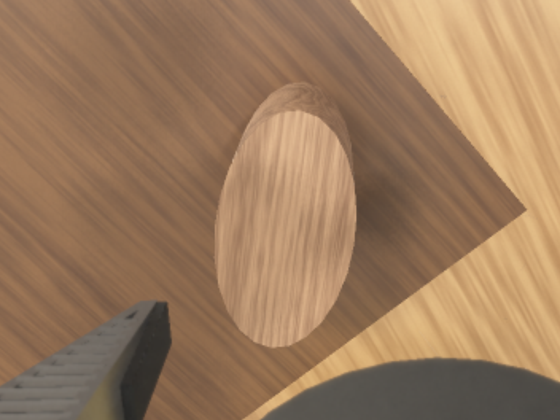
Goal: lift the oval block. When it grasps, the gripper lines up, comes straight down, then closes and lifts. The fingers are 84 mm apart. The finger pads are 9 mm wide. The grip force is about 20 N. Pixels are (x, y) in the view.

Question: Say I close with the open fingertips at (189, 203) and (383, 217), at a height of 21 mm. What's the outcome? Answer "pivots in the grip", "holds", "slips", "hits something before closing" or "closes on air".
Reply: holds
